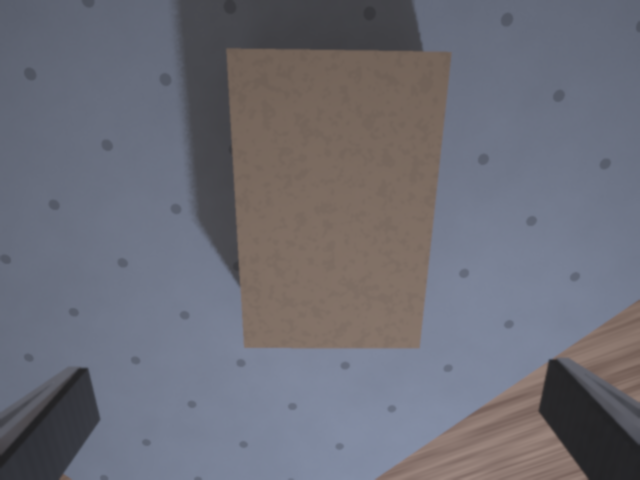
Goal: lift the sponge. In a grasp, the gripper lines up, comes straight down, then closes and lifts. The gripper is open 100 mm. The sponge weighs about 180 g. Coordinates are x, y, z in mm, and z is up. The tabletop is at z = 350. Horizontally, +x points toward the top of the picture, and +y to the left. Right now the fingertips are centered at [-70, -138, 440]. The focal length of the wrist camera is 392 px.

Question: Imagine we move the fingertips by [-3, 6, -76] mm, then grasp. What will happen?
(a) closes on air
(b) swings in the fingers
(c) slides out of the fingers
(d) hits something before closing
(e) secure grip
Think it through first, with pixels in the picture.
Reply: Open fingertips: [180, 270] and [423, 266]
Their height above the table: 14 mm
Way in: clear.
The fingers overlap it by 16 mm from their tips.
Width at the pads: 70 mm
Once gripped, the pads press on it about 5° from head-on.
Weight: about 180 g
Center of mass: [333, 207], 26 mm horizontally from the middle of where it's gripped
The pads can hold that.
Answer: e
